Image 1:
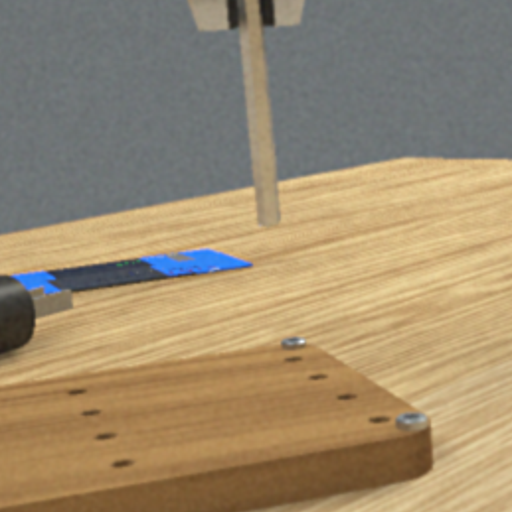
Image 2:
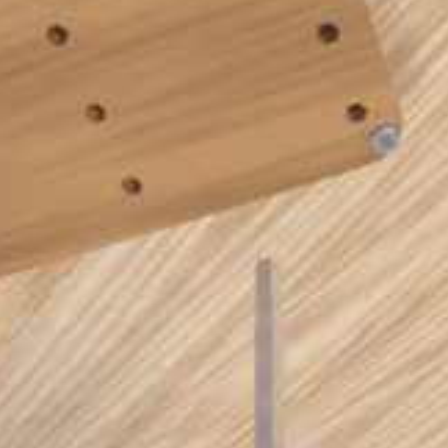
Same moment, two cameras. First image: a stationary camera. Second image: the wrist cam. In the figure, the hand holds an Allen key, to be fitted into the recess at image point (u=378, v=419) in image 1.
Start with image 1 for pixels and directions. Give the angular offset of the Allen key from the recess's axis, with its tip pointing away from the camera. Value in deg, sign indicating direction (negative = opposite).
+14
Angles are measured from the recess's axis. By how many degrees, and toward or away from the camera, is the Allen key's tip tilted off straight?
14 degrees, away from the camera.
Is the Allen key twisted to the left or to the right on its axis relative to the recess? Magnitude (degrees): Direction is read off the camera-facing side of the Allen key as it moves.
Hard to tell from this view: probably between 24° left and 9° right. I'd look again from closer, or from another side.
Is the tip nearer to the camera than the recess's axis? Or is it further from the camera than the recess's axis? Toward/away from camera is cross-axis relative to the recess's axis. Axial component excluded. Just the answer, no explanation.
nearer
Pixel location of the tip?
[269, 223]
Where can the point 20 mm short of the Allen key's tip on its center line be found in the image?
[260, 127]
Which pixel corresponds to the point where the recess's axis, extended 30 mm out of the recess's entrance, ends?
[369, 277]
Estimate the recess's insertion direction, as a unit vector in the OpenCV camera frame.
[0.07, 0.99, 0.14]
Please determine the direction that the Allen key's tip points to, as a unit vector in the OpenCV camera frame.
[0.07, 0.92, 0.38]
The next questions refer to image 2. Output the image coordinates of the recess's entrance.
[356, 113]
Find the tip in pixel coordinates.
[268, 263]
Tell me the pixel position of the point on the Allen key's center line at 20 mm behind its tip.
[268, 359]
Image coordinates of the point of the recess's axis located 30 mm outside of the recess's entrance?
[371, 186]
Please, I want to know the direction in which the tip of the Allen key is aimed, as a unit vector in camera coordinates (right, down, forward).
[-0.01, -0.63, 0.78]
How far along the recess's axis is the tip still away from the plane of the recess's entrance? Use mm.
44 mm
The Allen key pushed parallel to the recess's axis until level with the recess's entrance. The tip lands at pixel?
[268, 145]
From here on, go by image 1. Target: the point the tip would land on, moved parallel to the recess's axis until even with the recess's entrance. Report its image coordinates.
[285, 436]
